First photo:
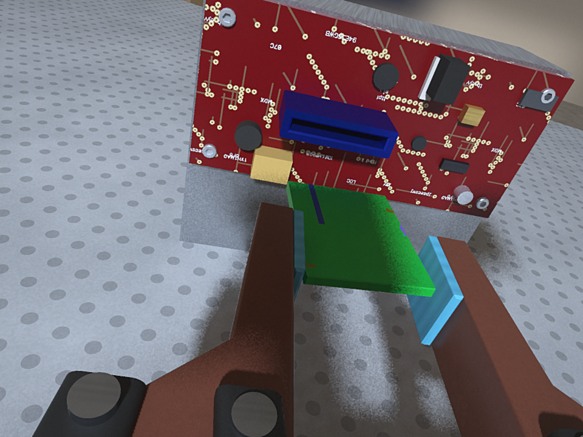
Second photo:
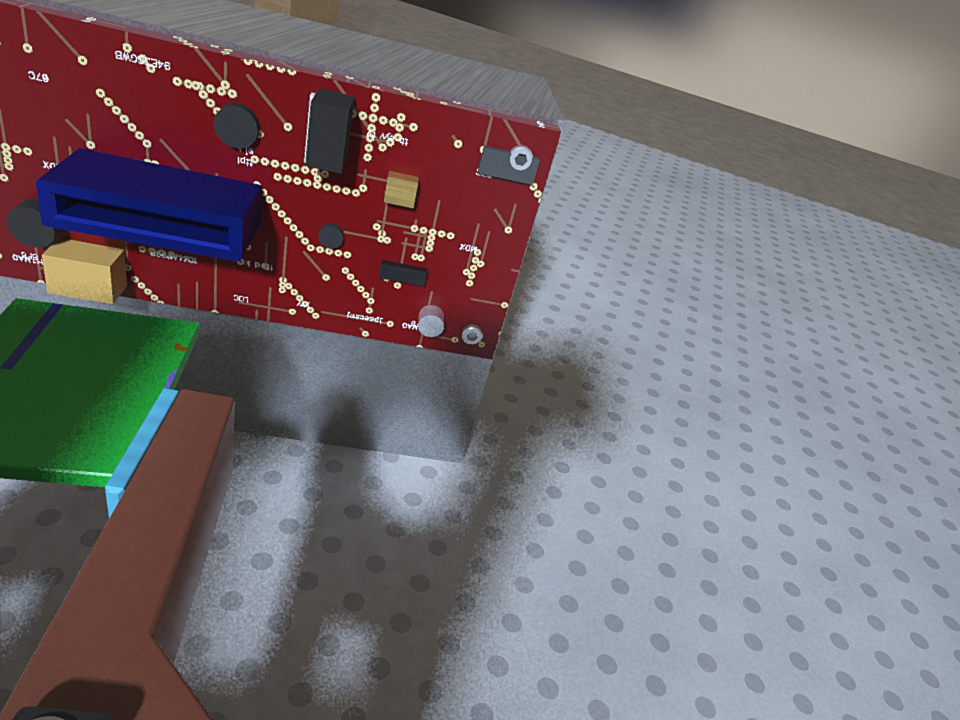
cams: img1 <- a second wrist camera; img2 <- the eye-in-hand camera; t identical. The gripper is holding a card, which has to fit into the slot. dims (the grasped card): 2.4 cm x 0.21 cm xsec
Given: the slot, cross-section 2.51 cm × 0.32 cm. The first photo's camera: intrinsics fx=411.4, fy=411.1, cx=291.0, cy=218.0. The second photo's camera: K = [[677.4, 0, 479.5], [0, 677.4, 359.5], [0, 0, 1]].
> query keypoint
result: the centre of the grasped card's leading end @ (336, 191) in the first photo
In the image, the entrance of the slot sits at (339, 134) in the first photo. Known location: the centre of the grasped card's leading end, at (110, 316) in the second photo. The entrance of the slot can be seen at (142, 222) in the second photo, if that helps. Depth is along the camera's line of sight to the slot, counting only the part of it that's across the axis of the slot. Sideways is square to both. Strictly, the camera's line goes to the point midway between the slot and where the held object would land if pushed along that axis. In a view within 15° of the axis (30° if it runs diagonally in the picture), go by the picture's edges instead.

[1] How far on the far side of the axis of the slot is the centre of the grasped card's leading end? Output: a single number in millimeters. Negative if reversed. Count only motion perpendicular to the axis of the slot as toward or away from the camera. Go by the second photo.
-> +7.2

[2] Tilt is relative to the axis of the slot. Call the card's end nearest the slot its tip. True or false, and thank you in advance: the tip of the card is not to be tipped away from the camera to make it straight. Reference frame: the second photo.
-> True

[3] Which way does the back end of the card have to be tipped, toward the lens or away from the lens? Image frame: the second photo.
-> Away from the lens

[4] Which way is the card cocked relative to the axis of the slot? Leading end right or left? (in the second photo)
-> left

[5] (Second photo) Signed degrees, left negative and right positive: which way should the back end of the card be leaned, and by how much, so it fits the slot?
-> -2°

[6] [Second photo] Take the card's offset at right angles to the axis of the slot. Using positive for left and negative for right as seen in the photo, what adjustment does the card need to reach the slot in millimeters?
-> +4.5 mm

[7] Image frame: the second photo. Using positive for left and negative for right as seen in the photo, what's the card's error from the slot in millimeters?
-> -4.5 mm

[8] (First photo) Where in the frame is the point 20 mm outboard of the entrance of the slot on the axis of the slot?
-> (352, 174)

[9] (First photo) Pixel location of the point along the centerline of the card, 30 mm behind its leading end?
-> (368, 279)

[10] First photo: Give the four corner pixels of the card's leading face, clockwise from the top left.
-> (288, 180), (384, 195), (381, 202), (286, 188)

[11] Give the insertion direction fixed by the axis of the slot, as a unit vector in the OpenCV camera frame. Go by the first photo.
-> [-0.04, -0.59, 0.81]

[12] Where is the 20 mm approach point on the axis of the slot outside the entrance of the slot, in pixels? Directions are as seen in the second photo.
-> (86, 287)

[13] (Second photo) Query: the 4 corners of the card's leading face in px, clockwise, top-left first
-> (16, 297), (199, 321), (199, 333), (18, 310)

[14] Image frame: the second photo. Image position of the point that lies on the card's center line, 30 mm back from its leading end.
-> (14, 460)

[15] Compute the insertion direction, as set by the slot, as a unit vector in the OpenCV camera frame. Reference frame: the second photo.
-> [-0.04, -0.59, 0.81]

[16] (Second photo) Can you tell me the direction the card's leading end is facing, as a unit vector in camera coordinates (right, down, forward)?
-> [-0.10, -0.57, 0.82]

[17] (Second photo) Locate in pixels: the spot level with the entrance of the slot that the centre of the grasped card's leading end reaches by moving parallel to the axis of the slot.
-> (145, 270)

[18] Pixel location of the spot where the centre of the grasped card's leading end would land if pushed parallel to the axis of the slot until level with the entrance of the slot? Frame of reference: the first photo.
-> (329, 164)
